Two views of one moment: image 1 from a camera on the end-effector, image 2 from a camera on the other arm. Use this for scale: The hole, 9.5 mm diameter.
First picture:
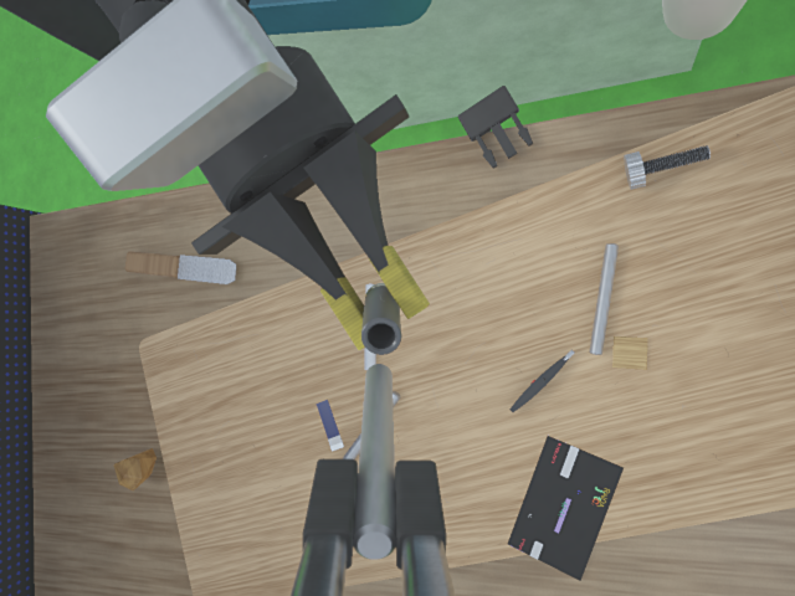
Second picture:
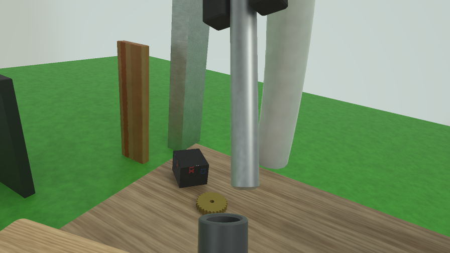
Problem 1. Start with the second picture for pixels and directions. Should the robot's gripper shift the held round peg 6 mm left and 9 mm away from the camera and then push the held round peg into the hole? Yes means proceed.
No. That move goes the wrong way. Move the held round peg 6 mm left and 9 mm towards the camera. Then guide it straight in.
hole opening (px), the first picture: [381, 337]
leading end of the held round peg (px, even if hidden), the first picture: [379, 374]
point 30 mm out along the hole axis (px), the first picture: [380, 378]
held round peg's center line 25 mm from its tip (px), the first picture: [378, 412]
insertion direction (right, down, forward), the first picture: [-0.02, -0.33, 0.94]
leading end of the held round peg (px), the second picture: [245, 188]
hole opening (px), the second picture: [223, 217]
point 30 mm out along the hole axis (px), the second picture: [224, 110]
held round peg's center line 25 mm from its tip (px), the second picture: [244, 108]
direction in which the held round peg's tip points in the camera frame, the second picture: [0.00, 1.00, -0.08]
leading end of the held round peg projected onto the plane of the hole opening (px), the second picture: [244, 212]
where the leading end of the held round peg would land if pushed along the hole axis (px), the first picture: [379, 365]
